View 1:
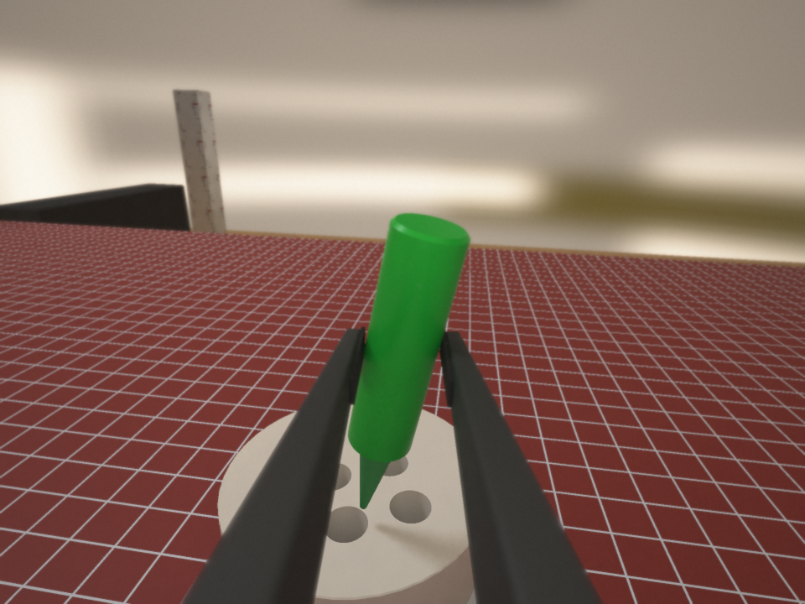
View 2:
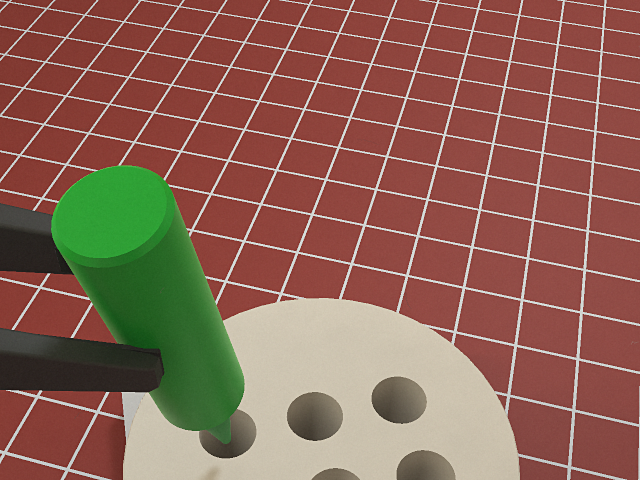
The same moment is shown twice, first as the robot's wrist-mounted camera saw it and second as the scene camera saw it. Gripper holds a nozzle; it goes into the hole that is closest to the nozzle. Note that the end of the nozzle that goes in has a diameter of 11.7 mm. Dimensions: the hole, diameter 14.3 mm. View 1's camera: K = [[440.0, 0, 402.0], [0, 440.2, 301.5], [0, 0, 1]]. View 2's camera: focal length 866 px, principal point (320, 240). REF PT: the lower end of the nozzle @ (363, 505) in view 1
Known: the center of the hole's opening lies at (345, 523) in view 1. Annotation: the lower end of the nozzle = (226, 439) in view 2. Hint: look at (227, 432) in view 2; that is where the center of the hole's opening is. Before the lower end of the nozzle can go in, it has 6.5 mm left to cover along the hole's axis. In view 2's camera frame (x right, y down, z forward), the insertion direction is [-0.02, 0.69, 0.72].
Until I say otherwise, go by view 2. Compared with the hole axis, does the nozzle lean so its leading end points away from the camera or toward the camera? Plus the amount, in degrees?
8 degrees away

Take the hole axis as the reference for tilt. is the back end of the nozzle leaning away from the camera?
no

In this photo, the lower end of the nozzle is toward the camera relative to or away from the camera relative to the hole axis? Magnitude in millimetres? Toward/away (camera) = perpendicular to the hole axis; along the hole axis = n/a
6 mm toward

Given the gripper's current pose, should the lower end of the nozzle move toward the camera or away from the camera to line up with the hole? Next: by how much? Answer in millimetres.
6 mm away

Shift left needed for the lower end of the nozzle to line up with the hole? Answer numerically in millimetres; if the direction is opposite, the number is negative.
-1
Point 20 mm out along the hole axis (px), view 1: (344, 474)
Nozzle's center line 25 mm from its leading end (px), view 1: (377, 448)
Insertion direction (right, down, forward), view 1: [-0.02, 0.93, 0.35]
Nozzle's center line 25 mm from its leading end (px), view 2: (204, 396)
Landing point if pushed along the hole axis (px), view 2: (227, 453)
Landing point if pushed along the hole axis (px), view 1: (363, 521)

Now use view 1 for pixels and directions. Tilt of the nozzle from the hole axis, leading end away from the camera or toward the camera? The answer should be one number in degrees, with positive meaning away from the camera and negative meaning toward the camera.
6

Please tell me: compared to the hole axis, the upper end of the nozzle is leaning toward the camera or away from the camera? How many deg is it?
6 degrees toward

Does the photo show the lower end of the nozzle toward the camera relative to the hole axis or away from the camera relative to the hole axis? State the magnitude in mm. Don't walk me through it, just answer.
0 mm

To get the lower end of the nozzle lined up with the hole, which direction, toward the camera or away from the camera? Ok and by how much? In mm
0 mm

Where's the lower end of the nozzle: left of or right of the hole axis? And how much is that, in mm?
6 mm right

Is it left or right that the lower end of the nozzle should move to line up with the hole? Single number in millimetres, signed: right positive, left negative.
-6
